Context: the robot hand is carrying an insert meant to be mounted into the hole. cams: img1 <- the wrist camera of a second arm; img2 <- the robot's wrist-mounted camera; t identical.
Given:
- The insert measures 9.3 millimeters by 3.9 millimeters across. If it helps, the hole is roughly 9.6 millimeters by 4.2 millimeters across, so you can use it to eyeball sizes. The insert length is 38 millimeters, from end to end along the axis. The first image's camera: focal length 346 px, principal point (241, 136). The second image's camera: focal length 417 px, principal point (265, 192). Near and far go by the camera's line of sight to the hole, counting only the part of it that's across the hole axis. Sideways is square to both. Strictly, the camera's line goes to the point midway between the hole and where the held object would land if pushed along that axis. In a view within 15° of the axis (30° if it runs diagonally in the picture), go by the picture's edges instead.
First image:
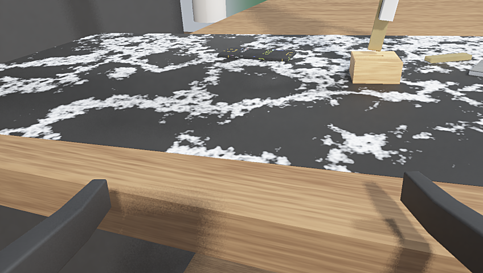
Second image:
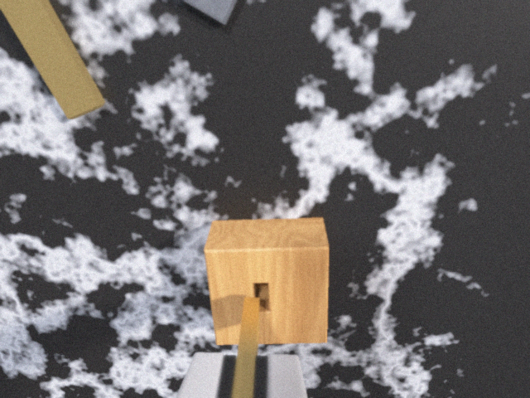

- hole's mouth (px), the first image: (376, 55)
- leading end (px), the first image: (374, 50)
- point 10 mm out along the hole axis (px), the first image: (378, 41)
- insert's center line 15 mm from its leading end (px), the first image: (379, 29)
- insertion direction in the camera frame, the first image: [0.05, 0.89, 0.46]
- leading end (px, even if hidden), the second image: (252, 311)
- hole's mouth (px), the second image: (261, 298)
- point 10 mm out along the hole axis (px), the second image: (259, 324)
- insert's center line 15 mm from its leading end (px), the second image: (248, 349)
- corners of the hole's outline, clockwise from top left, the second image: (252, 283), (268, 283), (269, 312), (254, 312)
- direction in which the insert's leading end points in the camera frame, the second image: [0.02, -0.31, 0.95]
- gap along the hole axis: 3.3 mm
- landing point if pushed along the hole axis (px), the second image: (252, 303)
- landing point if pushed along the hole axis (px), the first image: (373, 54)
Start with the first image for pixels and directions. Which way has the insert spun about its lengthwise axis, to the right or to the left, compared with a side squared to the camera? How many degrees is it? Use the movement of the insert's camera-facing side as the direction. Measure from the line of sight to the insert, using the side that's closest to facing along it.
Can't tell exactly from this view: somewhere between 19.0 degrees left and 17.0 degrees right. A closer look or another angle would help.
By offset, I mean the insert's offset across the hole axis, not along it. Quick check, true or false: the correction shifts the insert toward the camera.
True
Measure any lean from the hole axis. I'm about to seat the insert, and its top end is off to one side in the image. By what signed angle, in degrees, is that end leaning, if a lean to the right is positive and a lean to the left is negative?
6.9°
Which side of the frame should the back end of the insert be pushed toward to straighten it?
Left
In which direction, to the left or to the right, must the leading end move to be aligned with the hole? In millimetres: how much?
right, 2.0 mm
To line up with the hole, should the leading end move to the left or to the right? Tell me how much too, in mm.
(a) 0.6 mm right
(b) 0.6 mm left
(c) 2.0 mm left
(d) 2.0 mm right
d
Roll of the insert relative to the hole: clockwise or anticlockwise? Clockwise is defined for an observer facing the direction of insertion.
clockwise
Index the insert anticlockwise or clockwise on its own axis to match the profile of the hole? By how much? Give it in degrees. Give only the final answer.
anticlockwise, 3.2 degrees
